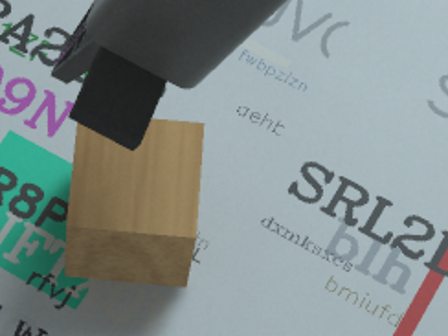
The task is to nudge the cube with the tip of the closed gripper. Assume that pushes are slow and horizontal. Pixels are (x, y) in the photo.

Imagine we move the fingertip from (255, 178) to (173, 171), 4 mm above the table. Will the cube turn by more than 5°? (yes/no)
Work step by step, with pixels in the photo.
In the photo, it goes mostly left.
The center of mass is at (133, 201). Projected to the push's height, it's at (130, 221).
The push's line passes above the center of mass.
Pushing left, above the center of mass, turns it counterclockwise.
Answer: yes
